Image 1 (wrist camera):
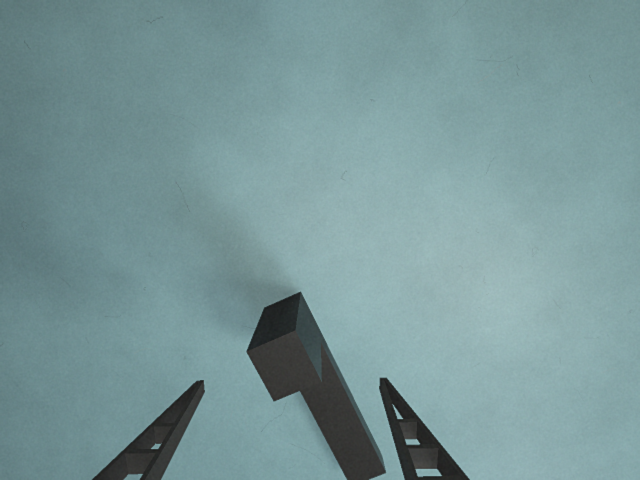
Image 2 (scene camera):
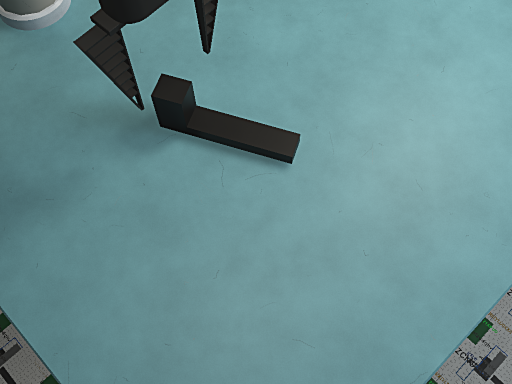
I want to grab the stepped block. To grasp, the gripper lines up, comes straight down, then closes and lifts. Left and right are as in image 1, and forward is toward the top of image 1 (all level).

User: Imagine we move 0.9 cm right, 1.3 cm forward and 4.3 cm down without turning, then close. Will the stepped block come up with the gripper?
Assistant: Yes

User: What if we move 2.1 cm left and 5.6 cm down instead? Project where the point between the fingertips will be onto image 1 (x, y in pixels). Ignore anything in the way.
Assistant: (266, 331)

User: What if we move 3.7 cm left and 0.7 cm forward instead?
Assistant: (216, 372)

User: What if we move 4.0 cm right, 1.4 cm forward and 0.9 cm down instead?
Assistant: (369, 349)

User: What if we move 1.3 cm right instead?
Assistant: (319, 384)

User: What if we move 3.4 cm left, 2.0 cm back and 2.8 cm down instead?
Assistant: (239, 384)

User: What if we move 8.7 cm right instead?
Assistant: (465, 383)

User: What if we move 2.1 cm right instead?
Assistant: (333, 384)

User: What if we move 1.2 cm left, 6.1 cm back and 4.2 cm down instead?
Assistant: (281, 425)
